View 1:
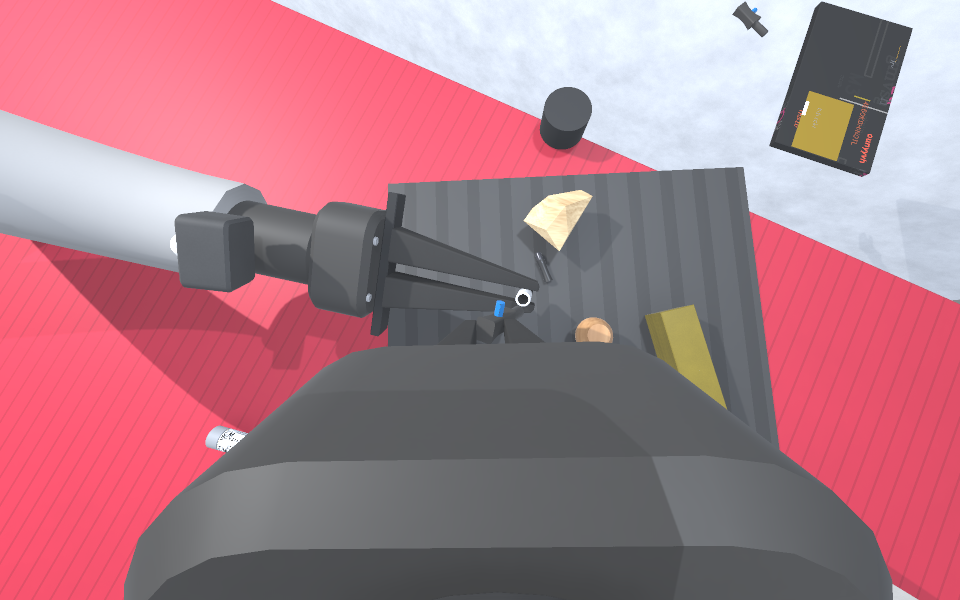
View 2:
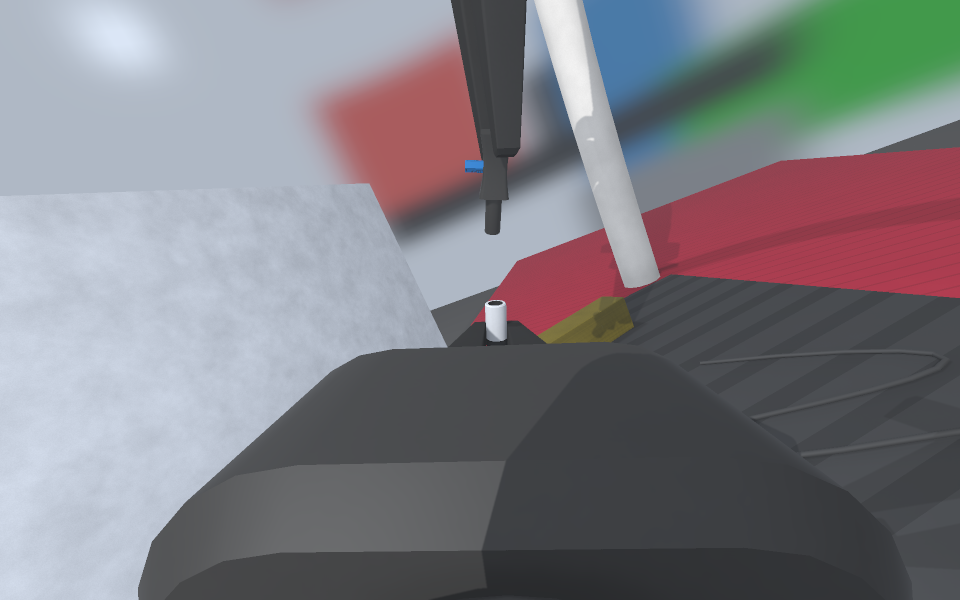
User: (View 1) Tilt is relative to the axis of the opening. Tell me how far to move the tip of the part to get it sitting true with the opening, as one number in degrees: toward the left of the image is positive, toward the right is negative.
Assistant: 19°

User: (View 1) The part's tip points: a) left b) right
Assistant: b
